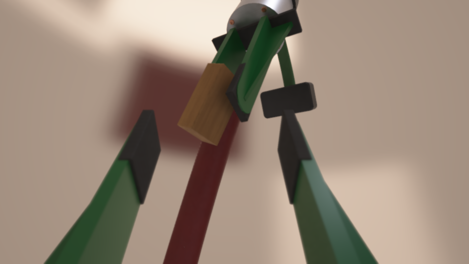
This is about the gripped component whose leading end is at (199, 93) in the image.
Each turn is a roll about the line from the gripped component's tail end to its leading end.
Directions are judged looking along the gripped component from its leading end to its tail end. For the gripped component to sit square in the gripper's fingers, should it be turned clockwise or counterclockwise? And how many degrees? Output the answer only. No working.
22.4 degrees counterclockwise
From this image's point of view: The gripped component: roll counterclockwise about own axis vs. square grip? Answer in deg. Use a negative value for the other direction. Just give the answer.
-22.4
